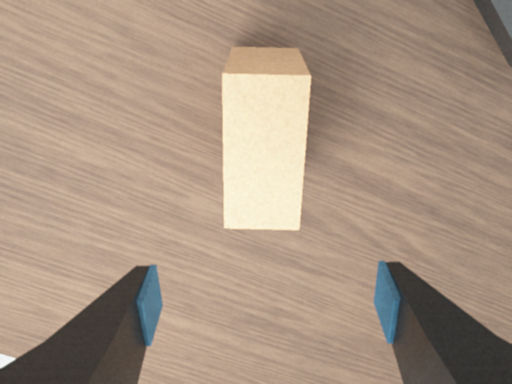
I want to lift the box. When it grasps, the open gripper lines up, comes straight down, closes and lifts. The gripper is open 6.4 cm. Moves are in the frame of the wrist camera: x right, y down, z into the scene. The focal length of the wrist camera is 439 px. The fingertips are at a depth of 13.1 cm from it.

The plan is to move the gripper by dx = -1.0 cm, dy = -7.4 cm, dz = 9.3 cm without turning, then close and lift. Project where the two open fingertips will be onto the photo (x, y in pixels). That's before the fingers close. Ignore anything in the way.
(180, 101) and (305, 98)

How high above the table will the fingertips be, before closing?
2.4 cm

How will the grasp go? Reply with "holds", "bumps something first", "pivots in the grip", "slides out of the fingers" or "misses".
holds
